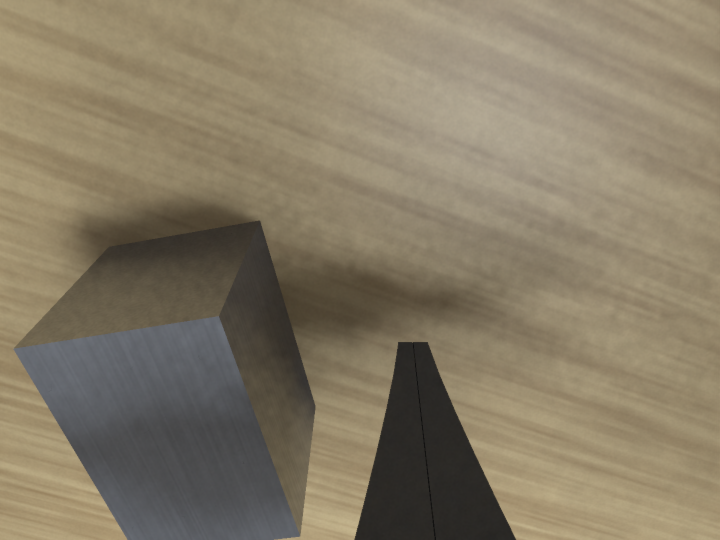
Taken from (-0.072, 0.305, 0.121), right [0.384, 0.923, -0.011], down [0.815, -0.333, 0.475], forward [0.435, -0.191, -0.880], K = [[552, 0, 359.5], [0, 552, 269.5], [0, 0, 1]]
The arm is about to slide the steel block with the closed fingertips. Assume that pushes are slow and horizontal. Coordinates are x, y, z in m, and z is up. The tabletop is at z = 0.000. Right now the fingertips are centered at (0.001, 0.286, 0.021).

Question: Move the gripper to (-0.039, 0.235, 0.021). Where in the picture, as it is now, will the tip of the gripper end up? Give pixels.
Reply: (118, 285)

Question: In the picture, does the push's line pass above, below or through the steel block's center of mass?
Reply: Above it

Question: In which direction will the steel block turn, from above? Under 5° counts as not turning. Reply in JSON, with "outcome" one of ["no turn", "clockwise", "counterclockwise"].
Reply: {"outcome": "counterclockwise"}
